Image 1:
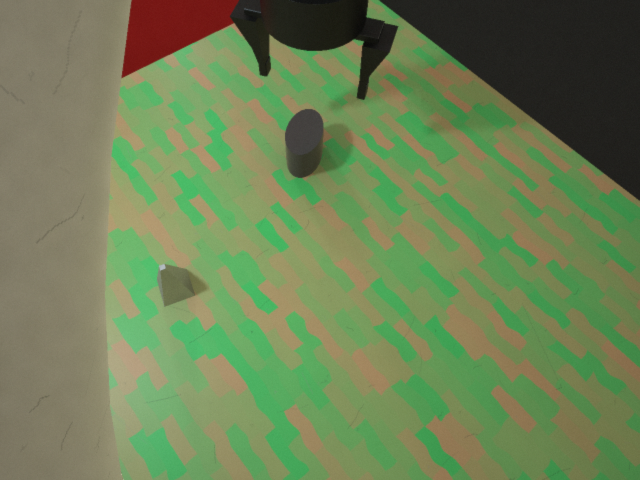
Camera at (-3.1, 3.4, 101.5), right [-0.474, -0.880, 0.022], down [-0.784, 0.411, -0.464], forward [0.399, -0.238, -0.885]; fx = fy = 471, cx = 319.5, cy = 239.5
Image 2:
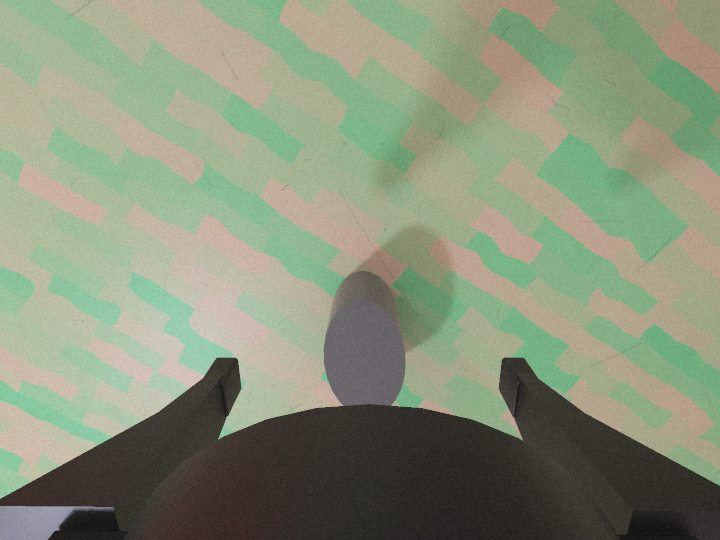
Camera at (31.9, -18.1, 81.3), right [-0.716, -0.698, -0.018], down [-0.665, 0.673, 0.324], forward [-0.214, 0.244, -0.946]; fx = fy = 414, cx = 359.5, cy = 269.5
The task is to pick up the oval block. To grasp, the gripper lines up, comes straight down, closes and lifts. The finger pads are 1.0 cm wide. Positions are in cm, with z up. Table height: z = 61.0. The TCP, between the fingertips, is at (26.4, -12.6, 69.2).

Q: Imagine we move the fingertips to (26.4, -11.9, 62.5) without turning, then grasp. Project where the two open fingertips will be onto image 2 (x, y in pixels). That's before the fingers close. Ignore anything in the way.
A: (269, 306) and (446, 306)

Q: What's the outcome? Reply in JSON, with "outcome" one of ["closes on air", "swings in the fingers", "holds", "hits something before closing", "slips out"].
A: {"outcome": "holds"}

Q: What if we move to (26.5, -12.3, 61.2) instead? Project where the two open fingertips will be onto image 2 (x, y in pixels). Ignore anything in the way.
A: (278, 289) and (446, 289)

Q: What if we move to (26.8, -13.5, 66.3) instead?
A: (267, 312) and (487, 311)

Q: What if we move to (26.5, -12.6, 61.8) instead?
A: (280, 289) and (453, 289)
